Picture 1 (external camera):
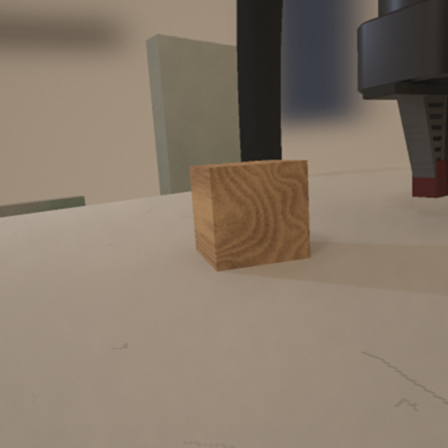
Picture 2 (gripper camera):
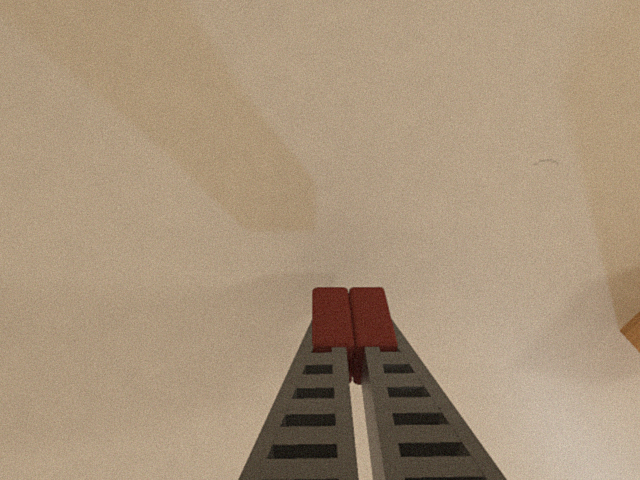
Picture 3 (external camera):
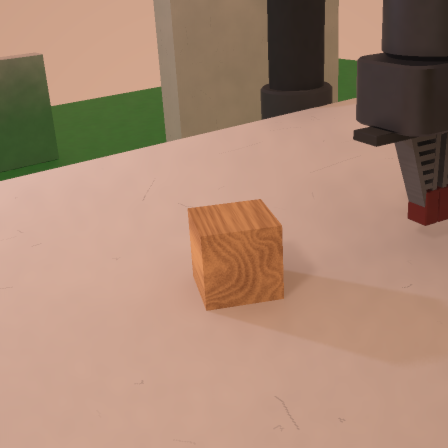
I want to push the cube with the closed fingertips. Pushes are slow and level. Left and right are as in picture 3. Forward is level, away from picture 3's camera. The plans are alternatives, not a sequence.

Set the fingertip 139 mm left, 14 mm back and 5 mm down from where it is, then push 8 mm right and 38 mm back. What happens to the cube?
It slides, and turns counterclockwise by about 20° (seen from above).

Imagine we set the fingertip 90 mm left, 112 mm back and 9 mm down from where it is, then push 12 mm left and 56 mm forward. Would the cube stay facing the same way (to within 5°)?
No.

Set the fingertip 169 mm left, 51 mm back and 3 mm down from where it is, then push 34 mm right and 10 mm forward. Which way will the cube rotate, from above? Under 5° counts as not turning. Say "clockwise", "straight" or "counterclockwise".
clockwise

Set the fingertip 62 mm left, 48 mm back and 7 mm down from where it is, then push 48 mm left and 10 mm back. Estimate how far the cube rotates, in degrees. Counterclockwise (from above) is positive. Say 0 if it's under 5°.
-26

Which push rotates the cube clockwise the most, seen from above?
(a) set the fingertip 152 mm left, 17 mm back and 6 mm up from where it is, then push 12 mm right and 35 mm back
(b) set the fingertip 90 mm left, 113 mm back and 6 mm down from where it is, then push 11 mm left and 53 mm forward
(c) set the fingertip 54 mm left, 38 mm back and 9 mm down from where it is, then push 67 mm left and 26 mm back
(c)

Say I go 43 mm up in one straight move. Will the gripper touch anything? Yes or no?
No

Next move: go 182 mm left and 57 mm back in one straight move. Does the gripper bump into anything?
Yes

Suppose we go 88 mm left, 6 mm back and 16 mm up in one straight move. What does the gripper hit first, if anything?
Nothing
